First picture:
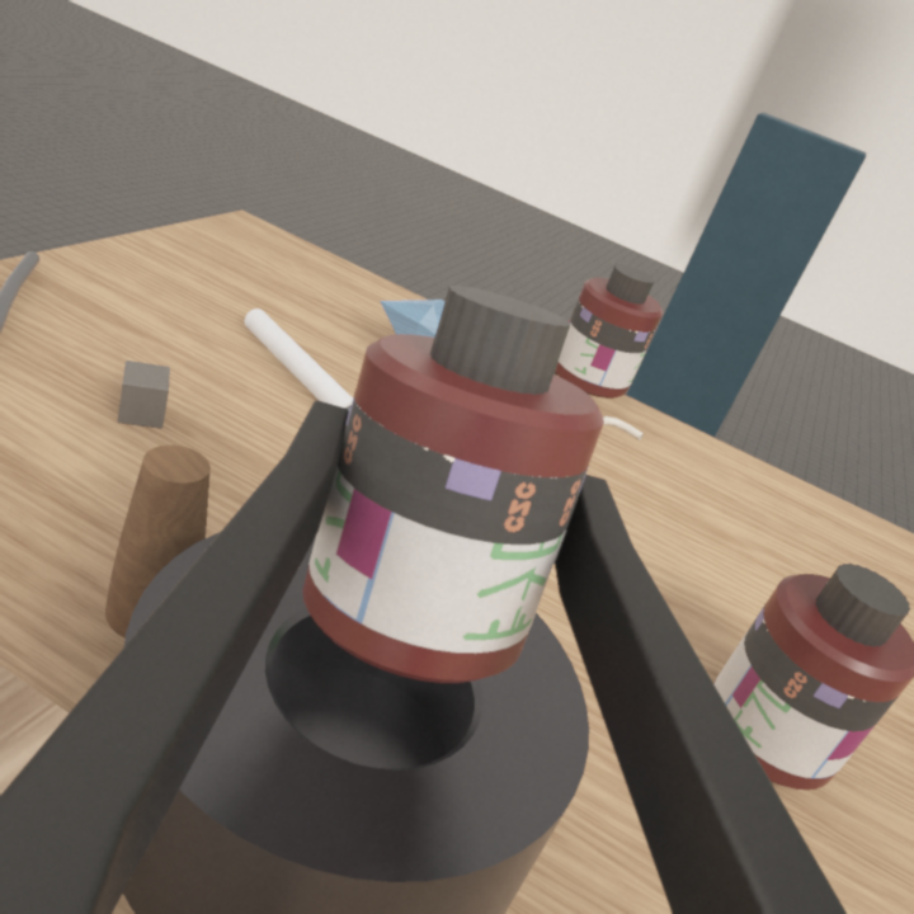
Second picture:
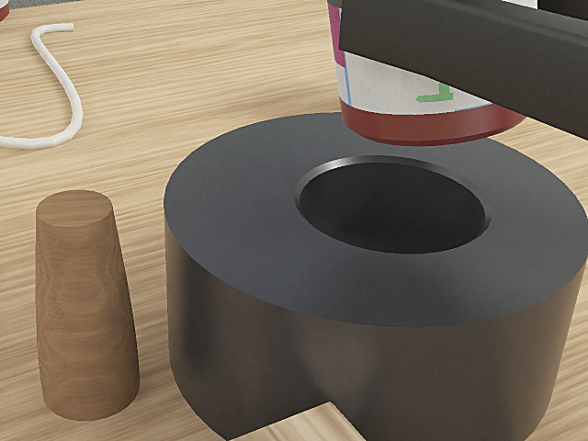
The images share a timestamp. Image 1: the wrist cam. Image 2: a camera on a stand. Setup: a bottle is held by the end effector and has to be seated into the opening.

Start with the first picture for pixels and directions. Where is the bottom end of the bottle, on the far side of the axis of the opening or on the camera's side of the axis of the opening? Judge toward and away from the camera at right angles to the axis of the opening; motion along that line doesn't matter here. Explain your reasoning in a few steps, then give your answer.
The first picture: bottom at (411, 620), opening at (377, 675)
The second picture: bottom at (439, 114), opening at (392, 199)
Let g be the gap along the axis, d the offset away from the first picture's camera, and s the offset to the right in the first picture
s ≈ 2.6 mm
In the first picture it looks 11.8 mm out along the axis: 0.71 g + 0.7 d - 0.01 s = 11.8
In the second picture it looks 8.1 mm across the axis (right is positive): -0.82 d + 0.58 s = 8.1
Solving: g = 24.6 mm, d = -8.0 mm
So: camera's side

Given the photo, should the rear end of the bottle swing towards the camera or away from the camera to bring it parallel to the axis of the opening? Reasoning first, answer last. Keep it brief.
If it were straight, the bottle would be seen about 50° from end-on
It's seen about 61° from end-on
Its rear end leans 61 - 50 = 11° away from the camera, so its bottom points towards the camera
So: towards
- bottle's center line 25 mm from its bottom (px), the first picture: (448, 503)
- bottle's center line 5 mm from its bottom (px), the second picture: (437, 92)
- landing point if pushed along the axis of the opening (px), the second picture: (425, 209)
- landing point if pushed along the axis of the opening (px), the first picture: (378, 706)
